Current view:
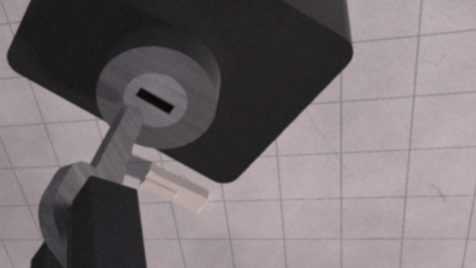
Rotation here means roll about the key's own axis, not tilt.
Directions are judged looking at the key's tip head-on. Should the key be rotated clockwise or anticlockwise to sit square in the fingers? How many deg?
31.2° clockwise
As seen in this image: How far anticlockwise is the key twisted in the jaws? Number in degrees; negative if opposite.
-31.2
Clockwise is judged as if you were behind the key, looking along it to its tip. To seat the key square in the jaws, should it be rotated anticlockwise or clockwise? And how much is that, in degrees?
31.2° anticlockwise
